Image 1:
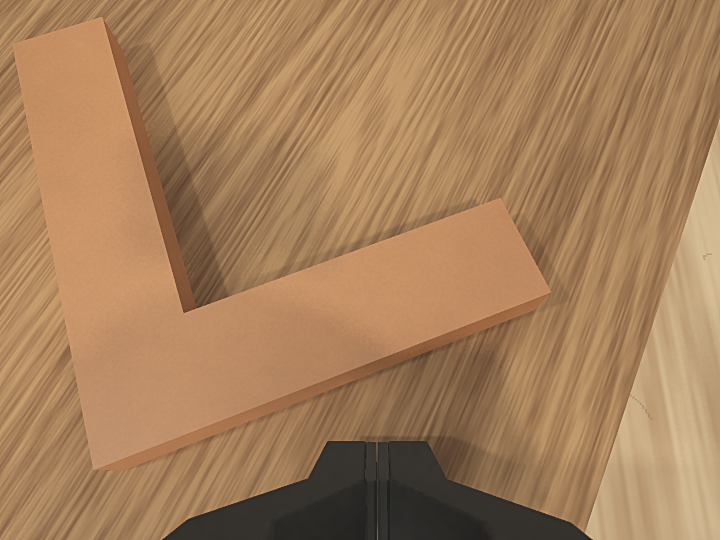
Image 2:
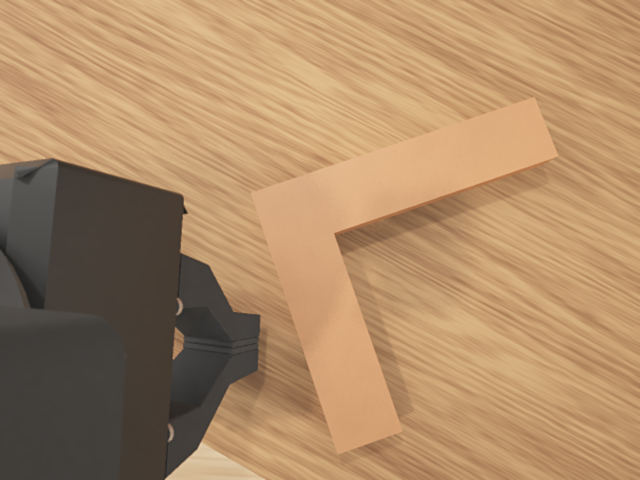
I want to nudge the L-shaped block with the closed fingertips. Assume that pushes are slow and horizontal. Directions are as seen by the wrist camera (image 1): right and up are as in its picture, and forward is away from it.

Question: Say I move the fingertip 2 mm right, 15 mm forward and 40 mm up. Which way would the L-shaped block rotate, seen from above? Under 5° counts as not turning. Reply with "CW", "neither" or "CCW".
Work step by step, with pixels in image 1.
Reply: The push goes from (377, 492) to (382, 305).
In image 1, it goes mostly up.
The center of mass is at (208, 253).
The push's line passes right of the center of mass.
Pushing up, right of the center of mass, turns it counterclockwise.
Answer: CCW

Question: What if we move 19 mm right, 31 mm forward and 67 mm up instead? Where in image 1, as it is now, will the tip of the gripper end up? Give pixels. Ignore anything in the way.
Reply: (442, 205)
